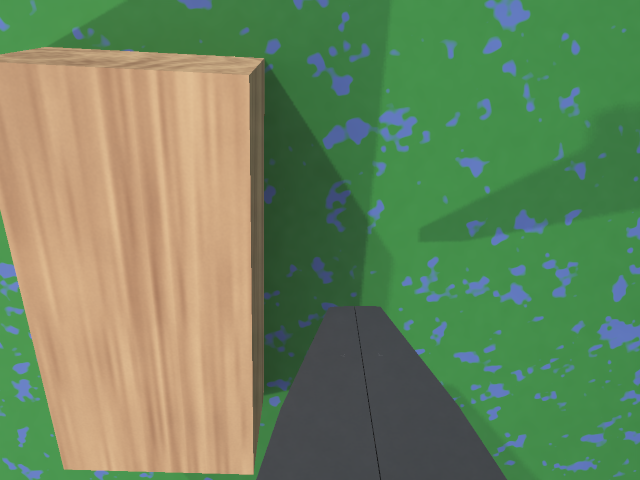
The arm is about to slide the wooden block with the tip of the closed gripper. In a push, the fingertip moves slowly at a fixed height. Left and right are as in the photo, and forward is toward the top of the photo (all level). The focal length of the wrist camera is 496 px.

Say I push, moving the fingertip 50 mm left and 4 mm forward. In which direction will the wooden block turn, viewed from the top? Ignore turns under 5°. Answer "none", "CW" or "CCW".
none
